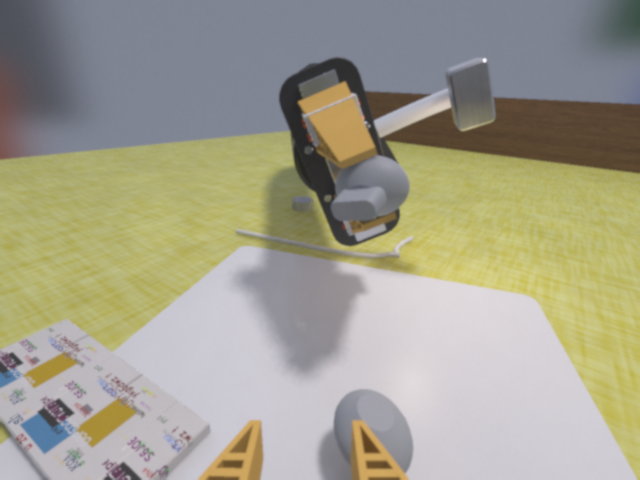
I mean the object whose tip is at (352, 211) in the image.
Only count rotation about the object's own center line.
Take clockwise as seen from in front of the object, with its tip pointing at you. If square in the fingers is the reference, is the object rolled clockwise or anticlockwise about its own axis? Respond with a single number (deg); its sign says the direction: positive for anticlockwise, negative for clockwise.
-4.1
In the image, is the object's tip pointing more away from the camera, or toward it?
Toward
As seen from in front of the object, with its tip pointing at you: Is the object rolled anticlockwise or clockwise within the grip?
Clockwise
